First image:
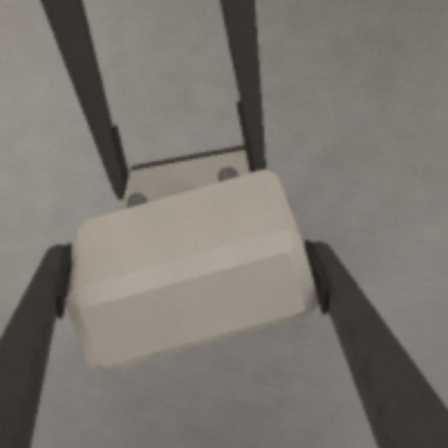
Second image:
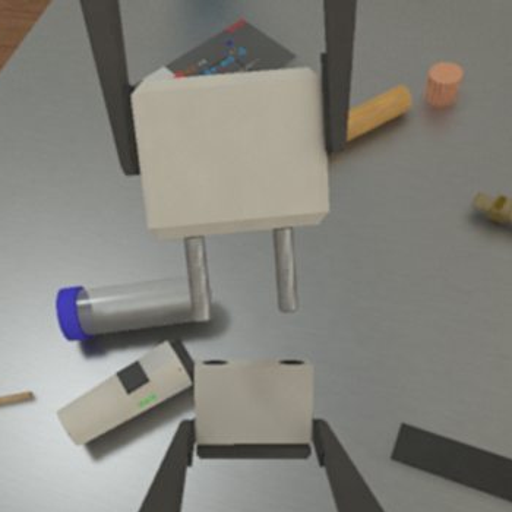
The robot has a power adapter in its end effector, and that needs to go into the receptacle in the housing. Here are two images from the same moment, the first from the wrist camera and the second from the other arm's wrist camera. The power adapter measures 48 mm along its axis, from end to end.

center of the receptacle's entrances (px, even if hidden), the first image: (188,217)
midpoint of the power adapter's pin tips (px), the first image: (182,188)
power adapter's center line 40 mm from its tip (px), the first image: (190,284)
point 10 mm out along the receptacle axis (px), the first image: (187,240)
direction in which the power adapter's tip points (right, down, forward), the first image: [-0.03, -0.35, 0.94]
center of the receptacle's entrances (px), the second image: (253,362)
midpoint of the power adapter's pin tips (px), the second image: (245,315)
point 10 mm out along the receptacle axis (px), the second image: (253,322)
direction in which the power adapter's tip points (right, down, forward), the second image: [0.09, 0.97, 0.24]
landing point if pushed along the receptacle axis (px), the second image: (245,374)
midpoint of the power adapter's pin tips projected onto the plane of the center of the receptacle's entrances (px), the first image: (185,160)
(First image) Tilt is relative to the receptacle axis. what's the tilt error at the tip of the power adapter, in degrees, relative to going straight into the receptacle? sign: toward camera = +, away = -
-5.2°
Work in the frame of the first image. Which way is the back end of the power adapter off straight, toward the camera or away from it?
Toward the camera, by 5.2°.
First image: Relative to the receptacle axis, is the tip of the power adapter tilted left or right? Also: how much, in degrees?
left, 3.9 deg
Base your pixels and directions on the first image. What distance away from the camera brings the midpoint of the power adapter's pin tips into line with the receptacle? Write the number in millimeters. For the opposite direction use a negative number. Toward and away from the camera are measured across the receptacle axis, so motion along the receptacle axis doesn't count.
14
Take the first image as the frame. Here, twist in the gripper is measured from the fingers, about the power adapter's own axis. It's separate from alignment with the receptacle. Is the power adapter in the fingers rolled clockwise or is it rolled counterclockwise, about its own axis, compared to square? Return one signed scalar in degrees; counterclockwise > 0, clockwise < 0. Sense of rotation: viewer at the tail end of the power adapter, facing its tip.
16.6
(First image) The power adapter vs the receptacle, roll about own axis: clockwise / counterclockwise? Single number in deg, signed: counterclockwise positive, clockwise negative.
3.9
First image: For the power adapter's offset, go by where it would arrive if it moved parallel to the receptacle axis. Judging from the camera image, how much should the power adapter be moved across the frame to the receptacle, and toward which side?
2 mm toward the right
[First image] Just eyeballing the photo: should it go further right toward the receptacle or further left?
It should go further right.
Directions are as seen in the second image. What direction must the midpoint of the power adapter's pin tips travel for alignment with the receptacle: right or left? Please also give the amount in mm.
right, 2 mm
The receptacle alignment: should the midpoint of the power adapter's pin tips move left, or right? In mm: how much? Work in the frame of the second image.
right, 2 mm
